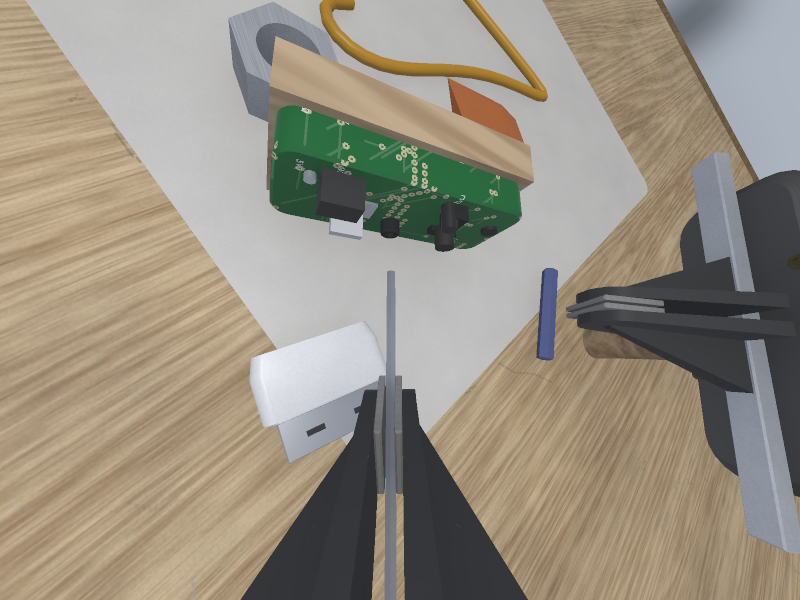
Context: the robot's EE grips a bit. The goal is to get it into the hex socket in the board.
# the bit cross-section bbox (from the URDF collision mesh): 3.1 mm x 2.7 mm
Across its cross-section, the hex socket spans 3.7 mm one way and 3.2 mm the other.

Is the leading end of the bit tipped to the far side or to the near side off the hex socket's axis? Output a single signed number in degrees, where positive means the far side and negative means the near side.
10
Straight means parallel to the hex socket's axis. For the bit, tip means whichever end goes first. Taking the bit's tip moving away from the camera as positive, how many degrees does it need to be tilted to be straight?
-10°
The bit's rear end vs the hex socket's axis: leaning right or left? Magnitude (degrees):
0°
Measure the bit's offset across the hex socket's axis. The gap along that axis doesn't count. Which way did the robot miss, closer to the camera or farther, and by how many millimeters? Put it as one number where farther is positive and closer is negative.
+2 mm
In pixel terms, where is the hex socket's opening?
(389, 235)
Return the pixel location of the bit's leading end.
(391, 272)
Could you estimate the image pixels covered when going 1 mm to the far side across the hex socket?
1.3
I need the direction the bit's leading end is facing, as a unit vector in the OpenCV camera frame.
[-0.01, -0.92, 0.38]
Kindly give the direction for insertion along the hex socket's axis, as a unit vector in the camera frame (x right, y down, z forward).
[0.00, -0.98, 0.22]
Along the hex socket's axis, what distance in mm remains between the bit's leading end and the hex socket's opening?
12 mm
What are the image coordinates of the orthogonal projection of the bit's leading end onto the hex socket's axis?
(389, 270)
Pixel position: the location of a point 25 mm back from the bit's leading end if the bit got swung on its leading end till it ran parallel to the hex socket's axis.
(390, 349)
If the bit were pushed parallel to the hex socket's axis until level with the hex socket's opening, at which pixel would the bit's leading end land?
(391, 237)
